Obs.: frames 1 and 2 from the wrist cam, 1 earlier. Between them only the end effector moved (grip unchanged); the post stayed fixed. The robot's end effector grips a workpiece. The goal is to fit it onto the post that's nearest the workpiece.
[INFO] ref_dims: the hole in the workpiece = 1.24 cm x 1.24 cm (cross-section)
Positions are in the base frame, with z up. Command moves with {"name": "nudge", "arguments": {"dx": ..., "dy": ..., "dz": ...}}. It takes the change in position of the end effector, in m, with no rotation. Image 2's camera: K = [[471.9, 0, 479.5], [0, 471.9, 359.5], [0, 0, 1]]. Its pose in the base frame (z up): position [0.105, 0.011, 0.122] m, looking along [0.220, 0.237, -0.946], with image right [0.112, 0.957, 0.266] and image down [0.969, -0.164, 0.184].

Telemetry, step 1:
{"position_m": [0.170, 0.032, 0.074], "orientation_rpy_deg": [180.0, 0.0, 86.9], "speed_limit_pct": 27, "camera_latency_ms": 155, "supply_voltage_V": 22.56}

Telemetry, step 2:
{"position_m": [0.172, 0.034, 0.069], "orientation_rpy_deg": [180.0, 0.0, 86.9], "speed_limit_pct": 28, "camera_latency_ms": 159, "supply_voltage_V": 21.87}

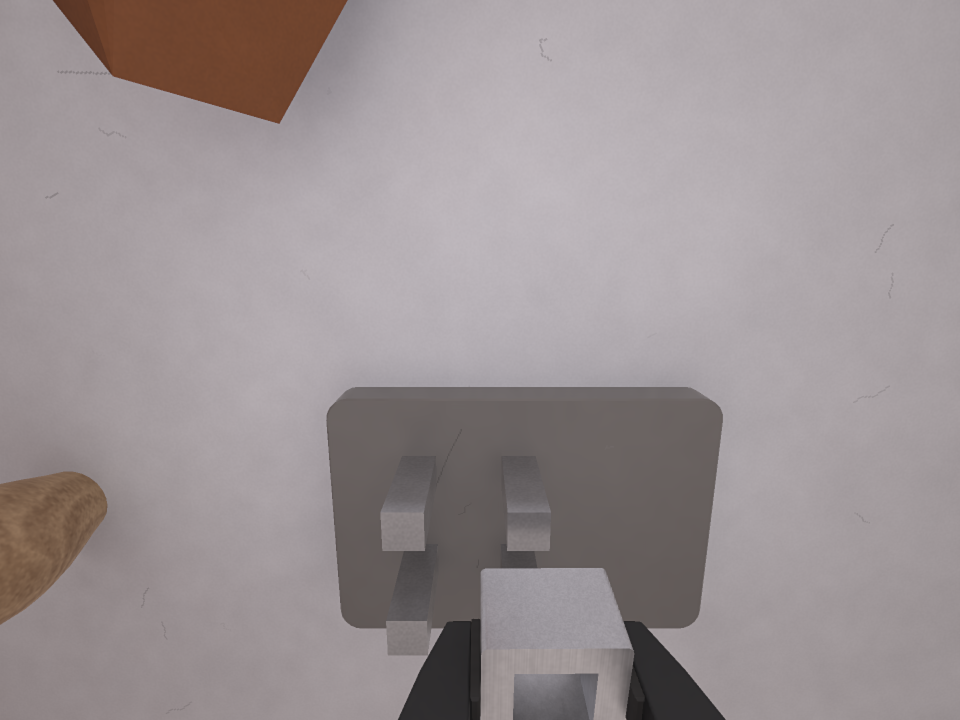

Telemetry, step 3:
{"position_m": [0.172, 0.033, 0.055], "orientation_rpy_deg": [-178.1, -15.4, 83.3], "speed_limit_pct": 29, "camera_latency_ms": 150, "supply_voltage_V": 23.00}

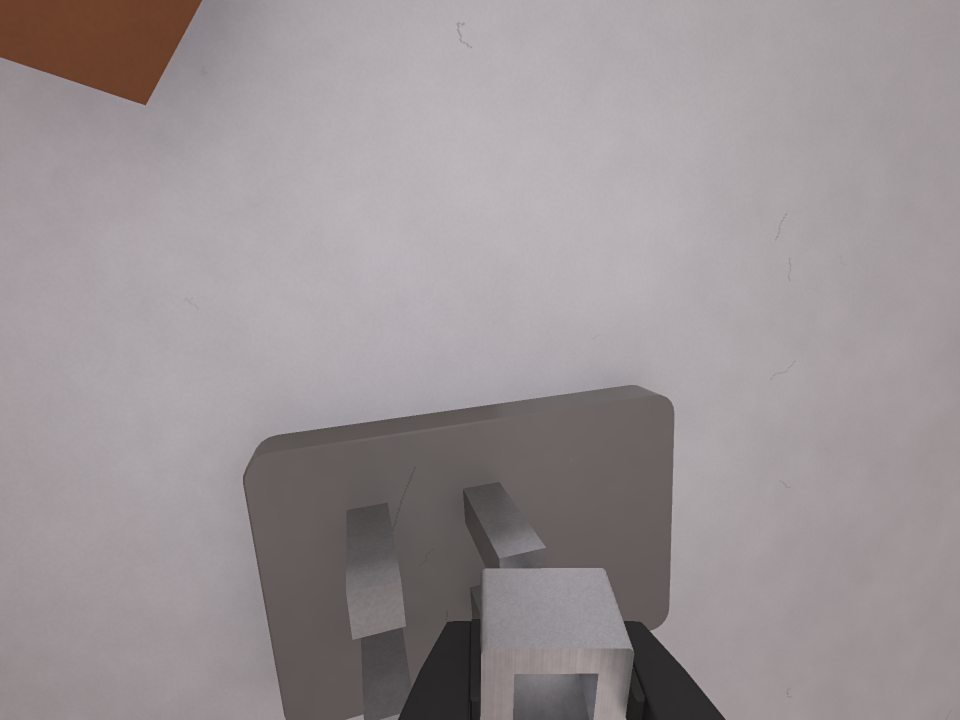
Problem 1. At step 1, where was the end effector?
[0.170, 0.032, 0.074]
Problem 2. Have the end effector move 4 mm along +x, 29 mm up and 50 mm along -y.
{"name": "nudge", "arguments": {"dx": 0.004, "dy": -0.050, "dz": 0.029}}
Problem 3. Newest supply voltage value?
23.00 V
